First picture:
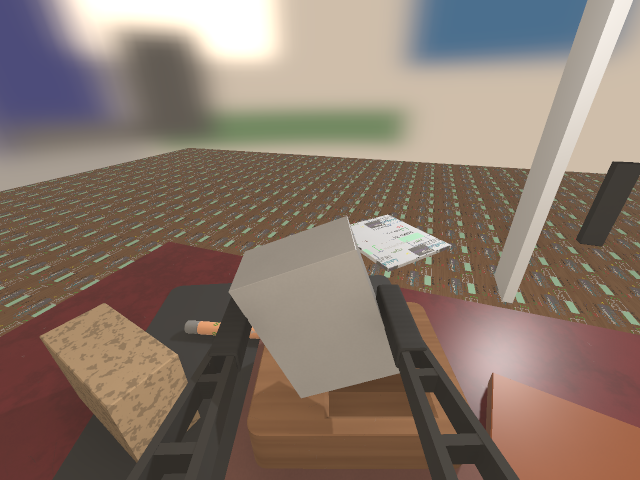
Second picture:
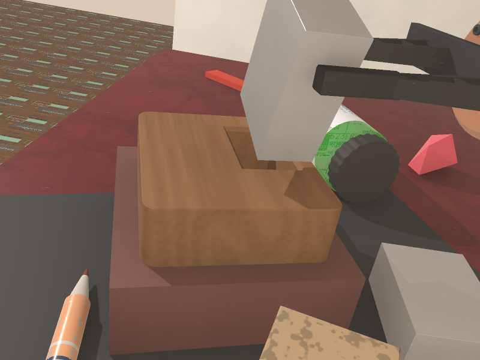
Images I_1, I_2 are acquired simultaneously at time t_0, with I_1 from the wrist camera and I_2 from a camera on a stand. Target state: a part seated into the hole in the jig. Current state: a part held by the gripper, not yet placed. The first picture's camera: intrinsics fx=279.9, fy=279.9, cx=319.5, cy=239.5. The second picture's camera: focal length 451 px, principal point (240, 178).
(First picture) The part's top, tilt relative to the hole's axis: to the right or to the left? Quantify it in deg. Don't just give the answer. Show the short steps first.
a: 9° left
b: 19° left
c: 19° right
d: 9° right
Leading end at (346, 359)
50 mm back along its center line: (304, 274)
If it were straight, that would be at (351, 265)
The difference has a component of 45.0 px to the left
At about 2.74 px/mm, that's 45.0 / 2.74 = 16.4 mm
Its top leans asin(16.4 / 50) = 19° that way, so its leading end points to the right
=> b

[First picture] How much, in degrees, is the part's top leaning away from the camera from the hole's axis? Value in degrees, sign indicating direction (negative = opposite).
-6

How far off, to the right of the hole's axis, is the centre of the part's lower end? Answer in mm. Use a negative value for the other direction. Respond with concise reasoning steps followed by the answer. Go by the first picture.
Leading end at (346, 359), hole at (375, 385)
Gap along the axis ≈ 16.8 mm
Pushed straight in, it lands at (345, 384)
Its miss has a component of 30.3 px to the left
Scale that way ≈ 2.17 px/mm
Offset = 30.3 / 2.17 = 14.0 mm
=> -14.0
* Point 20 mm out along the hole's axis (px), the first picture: (379, 355)
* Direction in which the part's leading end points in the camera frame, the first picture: [0.35, 0.82, 0.46]
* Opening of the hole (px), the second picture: (261, 146)
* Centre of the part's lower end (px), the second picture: (274, 126)
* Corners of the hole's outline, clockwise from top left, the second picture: (227, 127), (274, 130), (300, 168), (245, 166)
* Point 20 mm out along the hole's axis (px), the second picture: (268, 108)
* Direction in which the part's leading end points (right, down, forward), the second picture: [-0.23, 0.65, 0.73]
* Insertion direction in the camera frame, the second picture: [-0.14, 0.87, 0.47]
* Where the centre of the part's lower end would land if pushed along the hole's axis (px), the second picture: (267, 159)
